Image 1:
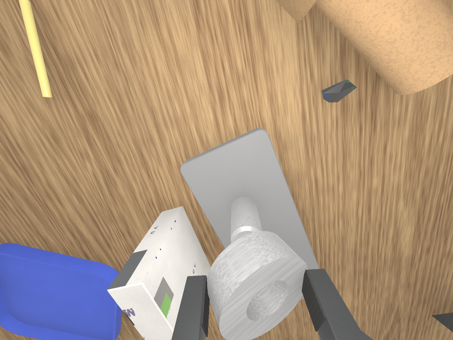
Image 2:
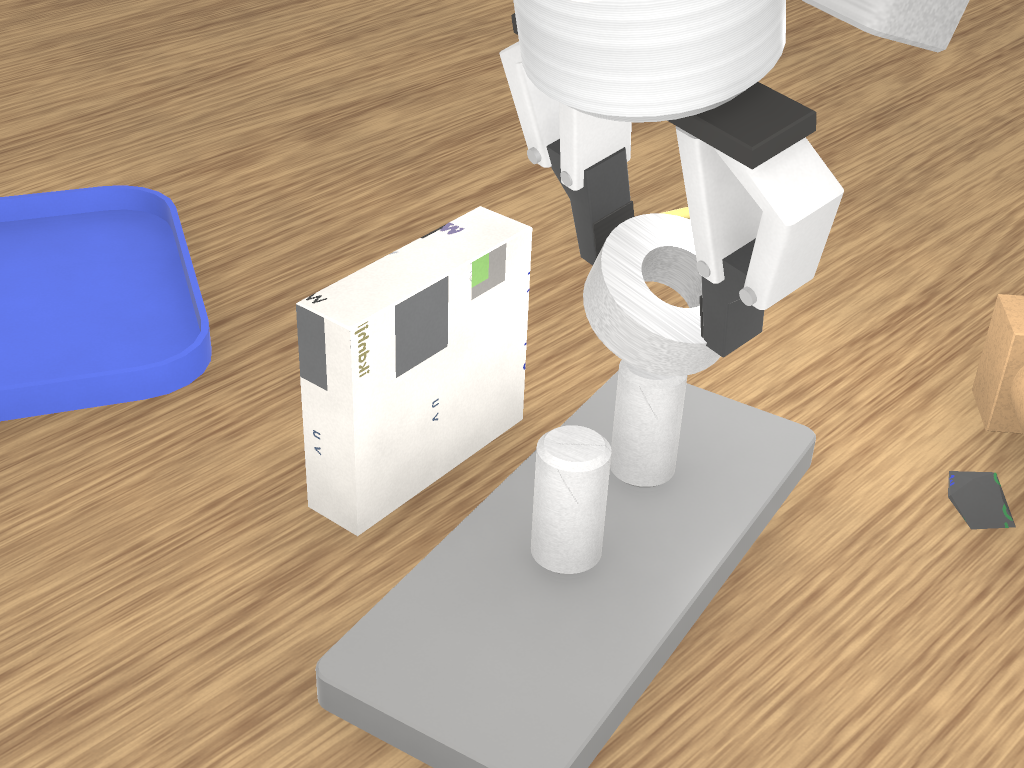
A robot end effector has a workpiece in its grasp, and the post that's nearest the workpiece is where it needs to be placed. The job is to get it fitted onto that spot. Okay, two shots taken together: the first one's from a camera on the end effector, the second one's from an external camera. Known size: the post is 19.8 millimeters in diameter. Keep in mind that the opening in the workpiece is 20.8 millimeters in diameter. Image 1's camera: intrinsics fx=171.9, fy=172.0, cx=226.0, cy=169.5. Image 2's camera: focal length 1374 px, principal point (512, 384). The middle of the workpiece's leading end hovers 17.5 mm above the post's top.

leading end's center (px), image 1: (248, 268)
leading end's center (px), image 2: (657, 311)
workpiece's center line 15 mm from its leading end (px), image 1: (266, 297)
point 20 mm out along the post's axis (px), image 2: (660, 304)
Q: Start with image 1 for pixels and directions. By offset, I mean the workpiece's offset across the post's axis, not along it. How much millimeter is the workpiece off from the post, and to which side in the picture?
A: 1 mm to the left
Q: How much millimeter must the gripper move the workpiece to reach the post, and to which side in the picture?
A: 1 mm to the right
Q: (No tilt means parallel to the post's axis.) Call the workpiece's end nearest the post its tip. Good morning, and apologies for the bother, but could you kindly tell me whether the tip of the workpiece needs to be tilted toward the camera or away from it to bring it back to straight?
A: Away
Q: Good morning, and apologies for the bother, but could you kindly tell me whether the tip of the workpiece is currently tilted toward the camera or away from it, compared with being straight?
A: Toward
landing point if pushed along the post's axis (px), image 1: (246, 242)
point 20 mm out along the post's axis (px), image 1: (250, 272)
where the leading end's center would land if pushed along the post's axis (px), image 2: (651, 363)
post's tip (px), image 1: (247, 242)
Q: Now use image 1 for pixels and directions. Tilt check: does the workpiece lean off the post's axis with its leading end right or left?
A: left
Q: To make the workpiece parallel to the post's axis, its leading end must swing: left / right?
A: right
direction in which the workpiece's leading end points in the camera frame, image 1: [-0.39, -0.32, 0.86]
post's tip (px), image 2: (653, 364)
